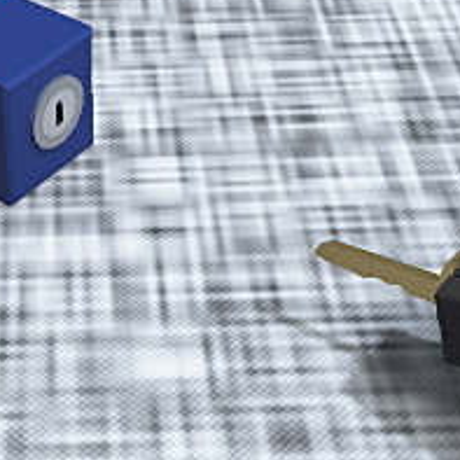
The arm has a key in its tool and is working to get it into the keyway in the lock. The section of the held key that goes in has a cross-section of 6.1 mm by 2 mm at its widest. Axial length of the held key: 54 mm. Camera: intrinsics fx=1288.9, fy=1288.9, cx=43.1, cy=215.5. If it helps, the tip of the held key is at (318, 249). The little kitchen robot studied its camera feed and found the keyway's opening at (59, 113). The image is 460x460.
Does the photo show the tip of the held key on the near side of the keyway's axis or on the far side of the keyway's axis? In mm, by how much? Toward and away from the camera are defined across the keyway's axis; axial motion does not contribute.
near side, 3.3 mm
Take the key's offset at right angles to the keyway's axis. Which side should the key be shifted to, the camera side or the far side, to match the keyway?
The far side, 3.3 mm.
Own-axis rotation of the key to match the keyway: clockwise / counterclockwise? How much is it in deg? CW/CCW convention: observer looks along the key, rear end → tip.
Can't tell exactly from this view: somewhere between 9° clockwise and 28° counterclockwise. A closer look or another angle would help.
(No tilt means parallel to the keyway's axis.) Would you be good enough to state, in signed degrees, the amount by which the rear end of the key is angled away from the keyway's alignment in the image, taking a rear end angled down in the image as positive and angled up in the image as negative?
-6°
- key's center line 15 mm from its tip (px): (385, 272)
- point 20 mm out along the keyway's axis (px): (126, 144)
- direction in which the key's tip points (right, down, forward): [-0.79, -0.29, 0.54]
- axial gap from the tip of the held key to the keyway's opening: 73.2 mm
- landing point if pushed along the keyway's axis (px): (47, 120)
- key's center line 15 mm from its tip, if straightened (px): (383, 280)
